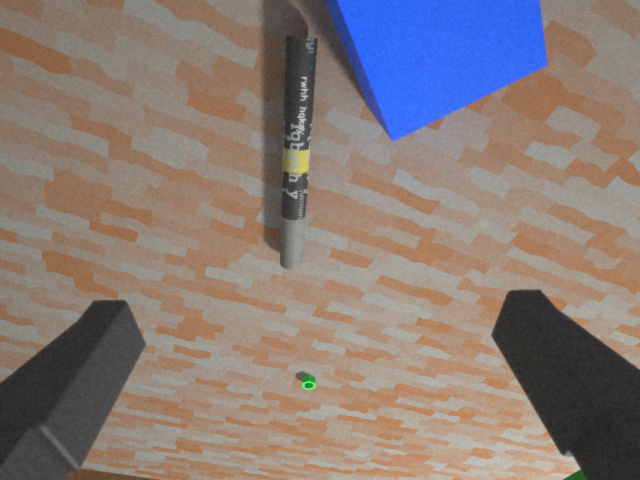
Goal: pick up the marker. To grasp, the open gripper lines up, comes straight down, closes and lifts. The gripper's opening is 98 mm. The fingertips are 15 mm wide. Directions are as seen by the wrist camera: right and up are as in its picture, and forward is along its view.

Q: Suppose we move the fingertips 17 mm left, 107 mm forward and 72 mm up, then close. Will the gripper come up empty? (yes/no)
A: no

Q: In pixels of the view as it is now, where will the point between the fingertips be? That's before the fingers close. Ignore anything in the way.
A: (291, 155)

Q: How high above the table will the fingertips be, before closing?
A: 7 mm

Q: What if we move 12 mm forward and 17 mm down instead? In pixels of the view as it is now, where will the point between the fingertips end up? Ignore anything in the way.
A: (318, 365)

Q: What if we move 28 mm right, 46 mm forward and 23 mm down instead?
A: (385, 347)

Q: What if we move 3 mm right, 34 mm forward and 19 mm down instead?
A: (326, 347)
